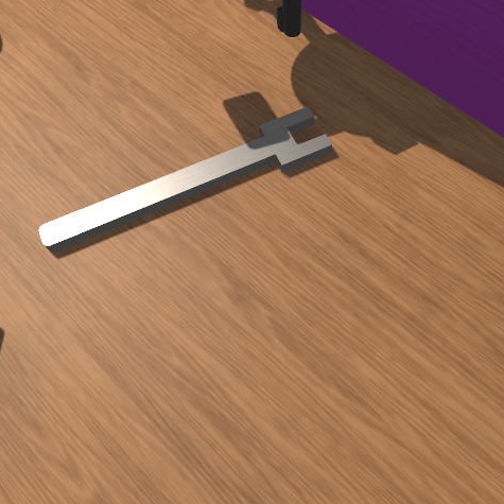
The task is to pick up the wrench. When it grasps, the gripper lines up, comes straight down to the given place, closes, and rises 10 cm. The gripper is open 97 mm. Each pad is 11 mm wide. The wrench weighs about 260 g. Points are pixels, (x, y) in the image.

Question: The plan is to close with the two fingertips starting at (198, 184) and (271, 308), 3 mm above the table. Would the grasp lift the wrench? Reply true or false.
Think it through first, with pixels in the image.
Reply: Way in: a finger hits the wrench at (187, 182).
Answer: false
